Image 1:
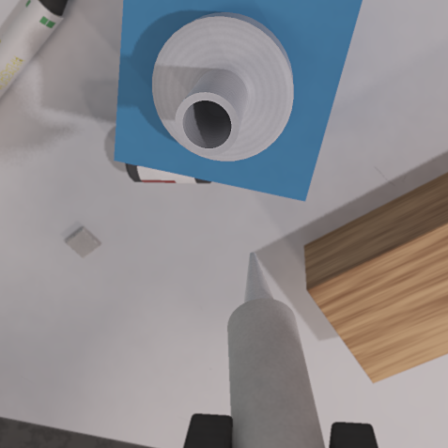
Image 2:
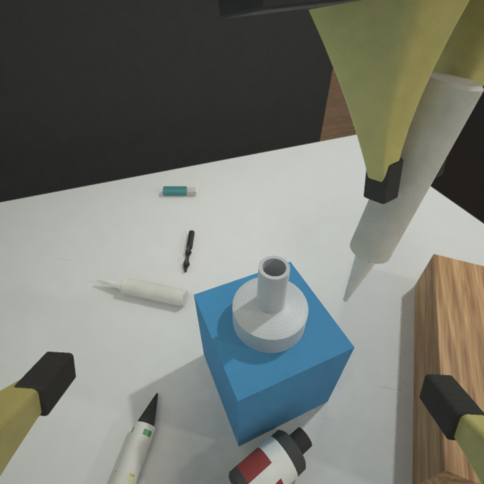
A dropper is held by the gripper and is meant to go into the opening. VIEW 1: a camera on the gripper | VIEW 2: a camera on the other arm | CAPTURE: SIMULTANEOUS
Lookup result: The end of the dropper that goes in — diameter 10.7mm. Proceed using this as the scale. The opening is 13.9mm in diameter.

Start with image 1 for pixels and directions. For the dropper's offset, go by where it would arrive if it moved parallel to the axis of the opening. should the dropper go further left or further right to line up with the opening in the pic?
further left
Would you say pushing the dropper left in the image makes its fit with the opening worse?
No
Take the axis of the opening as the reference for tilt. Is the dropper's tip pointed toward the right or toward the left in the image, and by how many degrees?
Toward the left, 8°
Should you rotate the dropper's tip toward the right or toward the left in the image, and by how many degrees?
Toward the right, 8°
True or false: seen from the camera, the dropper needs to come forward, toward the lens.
True
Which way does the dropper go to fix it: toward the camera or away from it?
Toward the camera, 36.3 mm.
